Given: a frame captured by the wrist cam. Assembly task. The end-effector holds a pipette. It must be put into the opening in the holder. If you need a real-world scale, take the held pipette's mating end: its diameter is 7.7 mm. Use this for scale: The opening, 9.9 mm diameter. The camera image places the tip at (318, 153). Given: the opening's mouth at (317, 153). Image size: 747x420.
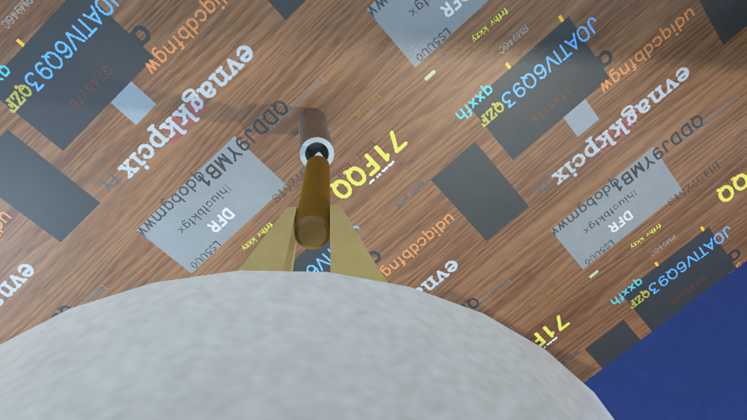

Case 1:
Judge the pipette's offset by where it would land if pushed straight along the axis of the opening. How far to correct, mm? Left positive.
0.8 mm
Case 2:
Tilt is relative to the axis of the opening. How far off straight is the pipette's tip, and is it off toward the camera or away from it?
5°, away from the camera
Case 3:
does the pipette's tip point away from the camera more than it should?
yes
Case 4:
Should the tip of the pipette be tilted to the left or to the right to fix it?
The tip should be tilted to the left.
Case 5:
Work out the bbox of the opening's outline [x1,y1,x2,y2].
[305, 142, 328, 165]
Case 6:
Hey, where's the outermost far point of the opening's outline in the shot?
(318, 165)
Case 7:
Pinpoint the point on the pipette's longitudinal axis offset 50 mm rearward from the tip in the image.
(316, 184)
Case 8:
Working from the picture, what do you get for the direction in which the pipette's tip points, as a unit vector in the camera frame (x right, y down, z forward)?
[-0.08, -0.30, 0.95]
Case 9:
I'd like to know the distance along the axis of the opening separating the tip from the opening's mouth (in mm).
0.2 mm
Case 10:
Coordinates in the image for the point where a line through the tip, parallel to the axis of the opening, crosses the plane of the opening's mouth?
(318, 153)
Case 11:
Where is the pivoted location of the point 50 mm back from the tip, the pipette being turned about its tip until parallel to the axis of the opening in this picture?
(324, 195)
